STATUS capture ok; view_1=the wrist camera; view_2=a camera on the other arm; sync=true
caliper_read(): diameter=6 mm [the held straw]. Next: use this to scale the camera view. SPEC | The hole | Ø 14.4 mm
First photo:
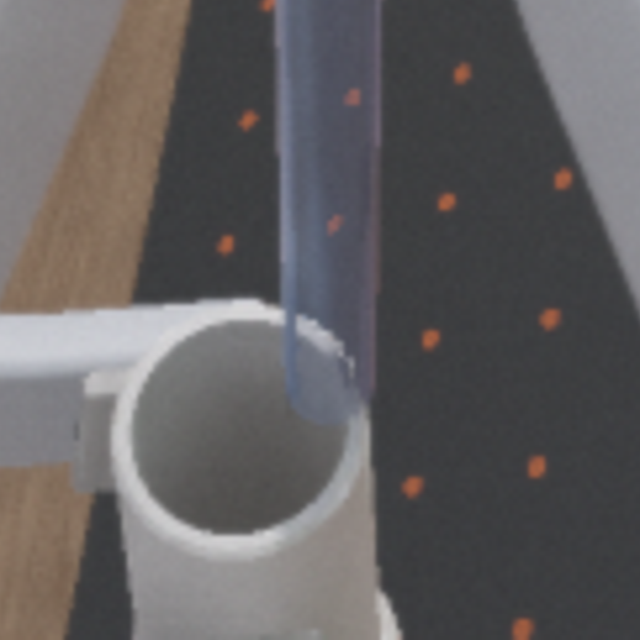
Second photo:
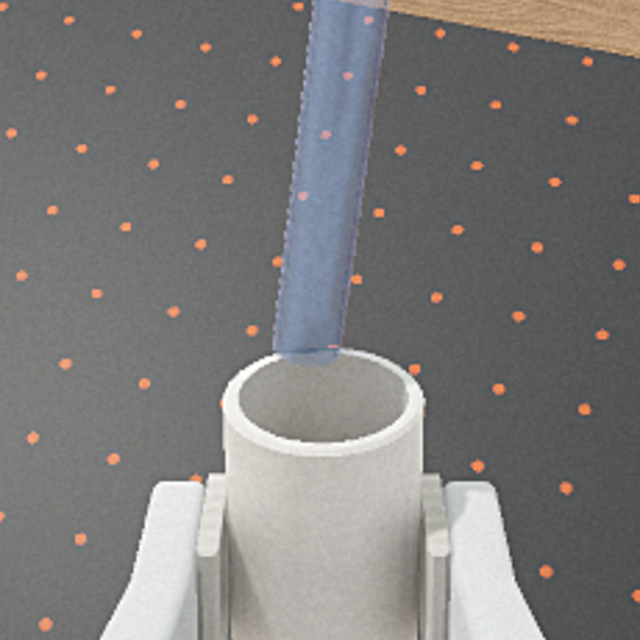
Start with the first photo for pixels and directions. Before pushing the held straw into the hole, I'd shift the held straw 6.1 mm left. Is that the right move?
Not yet. Tilt the held straw's back end 7 degrees away from the camera, pivoting on its tip. Then make that move, and slide it straight in.
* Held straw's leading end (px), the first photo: (329, 378)
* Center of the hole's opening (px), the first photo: (240, 424)
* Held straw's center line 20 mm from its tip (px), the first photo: (329, 236)
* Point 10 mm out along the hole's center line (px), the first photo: (231, 338)
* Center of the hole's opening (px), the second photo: (323, 395)
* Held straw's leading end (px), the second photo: (306, 349)
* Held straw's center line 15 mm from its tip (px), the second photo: (326, 192)
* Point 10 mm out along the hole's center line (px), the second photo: (322, 290)
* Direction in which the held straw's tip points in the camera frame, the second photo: [-0.12, 0.91, 0.40]
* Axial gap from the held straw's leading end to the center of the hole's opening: 0.9 mm
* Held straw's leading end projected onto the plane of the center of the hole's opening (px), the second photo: (306, 358)
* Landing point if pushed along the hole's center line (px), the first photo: (330, 385)
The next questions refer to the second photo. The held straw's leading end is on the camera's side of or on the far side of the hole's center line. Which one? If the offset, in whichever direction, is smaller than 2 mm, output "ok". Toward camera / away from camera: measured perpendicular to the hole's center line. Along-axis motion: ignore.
Far side
